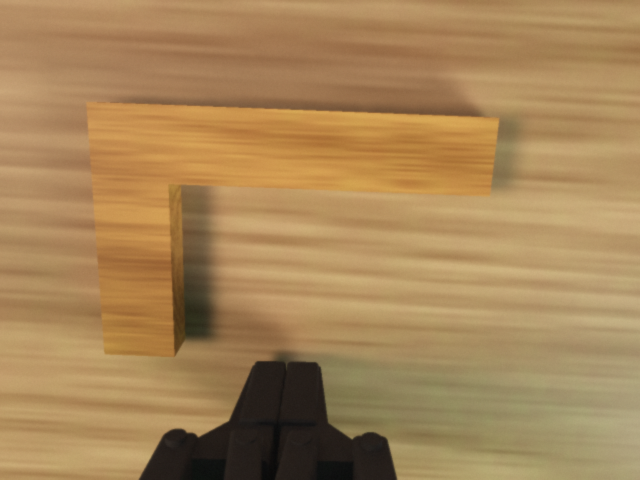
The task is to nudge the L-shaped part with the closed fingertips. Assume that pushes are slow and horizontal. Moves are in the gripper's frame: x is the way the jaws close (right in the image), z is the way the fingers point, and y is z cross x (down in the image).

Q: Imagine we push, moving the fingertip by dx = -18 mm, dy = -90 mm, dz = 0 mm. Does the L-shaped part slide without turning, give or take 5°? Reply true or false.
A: true

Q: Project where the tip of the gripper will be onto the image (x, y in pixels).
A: (211, 74)

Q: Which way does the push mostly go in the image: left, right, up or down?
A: up

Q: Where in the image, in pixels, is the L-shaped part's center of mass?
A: (242, 188)

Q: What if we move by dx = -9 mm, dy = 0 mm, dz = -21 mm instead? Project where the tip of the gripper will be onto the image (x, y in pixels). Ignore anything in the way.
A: (243, 447)
